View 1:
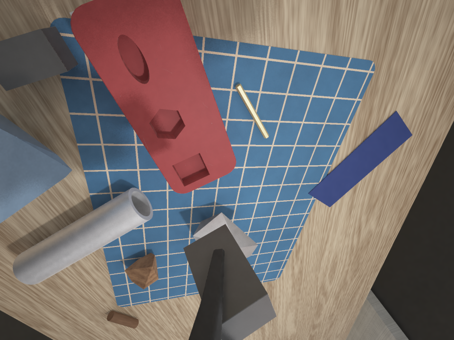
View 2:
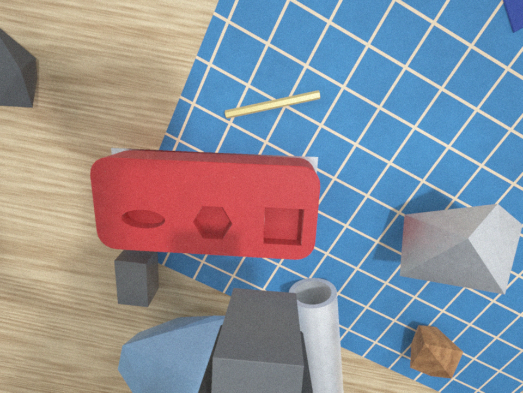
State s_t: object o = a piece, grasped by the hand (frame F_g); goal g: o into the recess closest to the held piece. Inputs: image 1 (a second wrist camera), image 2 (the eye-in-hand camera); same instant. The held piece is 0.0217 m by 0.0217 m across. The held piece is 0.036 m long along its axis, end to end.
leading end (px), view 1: (212, 248)
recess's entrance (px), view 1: (191, 170)
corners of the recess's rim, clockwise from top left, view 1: (172, 165), (199, 152), (209, 174), (184, 186)
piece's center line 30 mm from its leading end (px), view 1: (240, 306)
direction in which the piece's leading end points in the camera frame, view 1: [-0.41, -0.48, 0.78]
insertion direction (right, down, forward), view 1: [-0.32, -0.53, 0.79]
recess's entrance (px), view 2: (283, 226)
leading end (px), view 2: (262, 318)
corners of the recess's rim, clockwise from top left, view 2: (264, 207), (304, 209), (301, 245), (263, 243)
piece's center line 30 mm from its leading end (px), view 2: (257, 382)
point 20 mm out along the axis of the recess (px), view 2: (283, 240)
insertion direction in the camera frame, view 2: [0.06, -0.28, 0.96]
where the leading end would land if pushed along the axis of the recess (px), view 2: (269, 231)
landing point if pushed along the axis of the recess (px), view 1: (183, 164)
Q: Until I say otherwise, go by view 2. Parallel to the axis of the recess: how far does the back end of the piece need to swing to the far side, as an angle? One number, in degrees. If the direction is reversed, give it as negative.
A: 6
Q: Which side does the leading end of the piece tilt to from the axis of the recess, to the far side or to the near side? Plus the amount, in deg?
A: far side, 6°
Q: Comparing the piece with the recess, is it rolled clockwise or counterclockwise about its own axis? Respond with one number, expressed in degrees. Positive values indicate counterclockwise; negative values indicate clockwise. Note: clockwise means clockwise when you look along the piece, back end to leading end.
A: -1
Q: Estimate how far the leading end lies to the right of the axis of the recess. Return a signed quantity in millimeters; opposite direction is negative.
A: -8
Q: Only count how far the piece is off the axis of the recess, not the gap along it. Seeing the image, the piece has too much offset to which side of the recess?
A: The left
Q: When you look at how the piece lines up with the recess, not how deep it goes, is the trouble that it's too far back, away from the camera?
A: Yes
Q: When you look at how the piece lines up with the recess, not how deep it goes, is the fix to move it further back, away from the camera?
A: No
